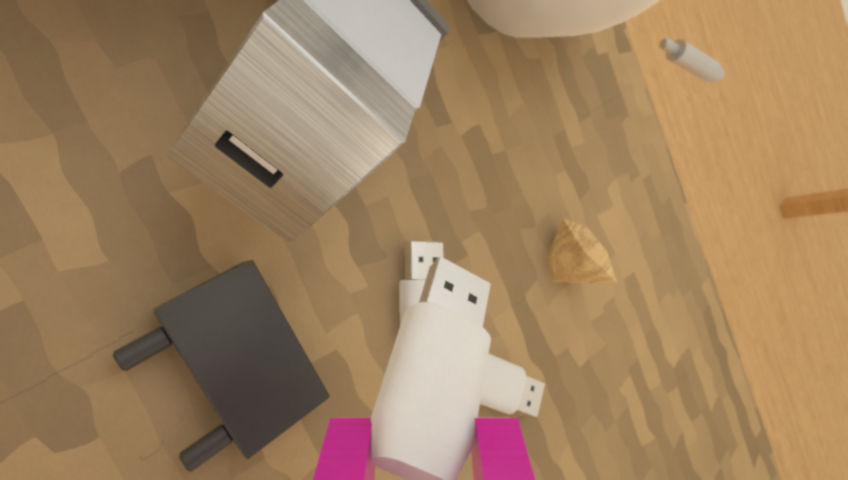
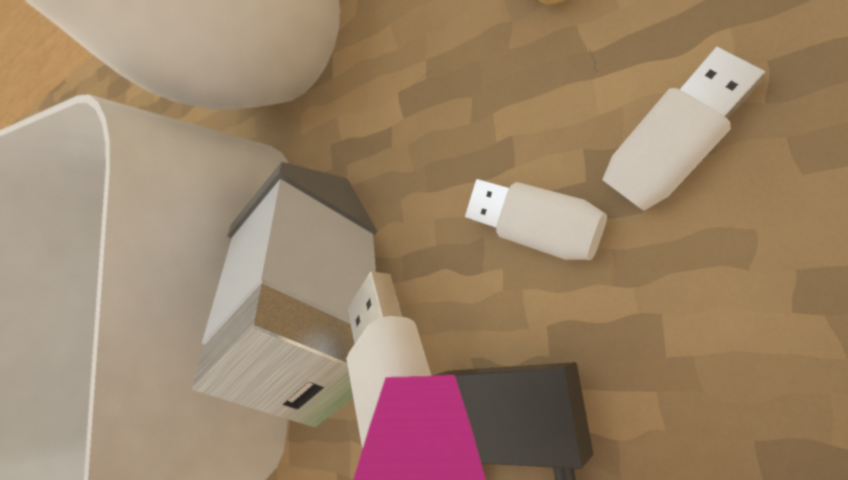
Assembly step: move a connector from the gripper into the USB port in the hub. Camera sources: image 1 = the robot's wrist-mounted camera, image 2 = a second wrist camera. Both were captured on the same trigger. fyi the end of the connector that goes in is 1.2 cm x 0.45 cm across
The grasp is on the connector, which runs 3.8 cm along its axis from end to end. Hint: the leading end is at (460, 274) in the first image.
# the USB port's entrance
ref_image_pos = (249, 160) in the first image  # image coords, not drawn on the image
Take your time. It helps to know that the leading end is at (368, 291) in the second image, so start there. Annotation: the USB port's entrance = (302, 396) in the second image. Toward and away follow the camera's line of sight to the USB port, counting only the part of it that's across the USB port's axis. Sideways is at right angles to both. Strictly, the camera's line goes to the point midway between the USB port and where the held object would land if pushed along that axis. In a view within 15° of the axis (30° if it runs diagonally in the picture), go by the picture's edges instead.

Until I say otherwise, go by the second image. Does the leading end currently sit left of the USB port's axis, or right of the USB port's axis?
Right
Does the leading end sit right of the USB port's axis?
Yes
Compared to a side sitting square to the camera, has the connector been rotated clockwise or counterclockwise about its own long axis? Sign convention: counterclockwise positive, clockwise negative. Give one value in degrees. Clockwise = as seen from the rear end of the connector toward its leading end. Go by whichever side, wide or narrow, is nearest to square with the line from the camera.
-32.3
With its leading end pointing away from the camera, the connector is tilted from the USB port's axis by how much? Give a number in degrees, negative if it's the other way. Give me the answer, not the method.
-5.6
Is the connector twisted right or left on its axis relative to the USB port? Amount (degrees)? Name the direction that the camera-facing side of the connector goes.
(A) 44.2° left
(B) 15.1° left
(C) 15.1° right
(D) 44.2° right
B
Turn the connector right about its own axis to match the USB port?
Yes
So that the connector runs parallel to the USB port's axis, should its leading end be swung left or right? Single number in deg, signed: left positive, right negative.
-8.8
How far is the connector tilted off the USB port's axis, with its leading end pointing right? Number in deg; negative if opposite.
-8.8
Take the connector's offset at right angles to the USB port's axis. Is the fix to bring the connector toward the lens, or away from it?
Away from the lens, 43 mm.
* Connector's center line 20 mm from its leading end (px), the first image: (438, 364)
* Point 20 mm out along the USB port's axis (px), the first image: (197, 227)
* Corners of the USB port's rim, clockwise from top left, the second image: (281, 404), (308, 381), (325, 387), (297, 410)
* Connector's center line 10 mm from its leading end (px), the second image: (378, 331)
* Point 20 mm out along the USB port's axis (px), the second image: (297, 473)
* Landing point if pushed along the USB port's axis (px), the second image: (367, 278)
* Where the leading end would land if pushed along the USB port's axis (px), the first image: (461, 261)
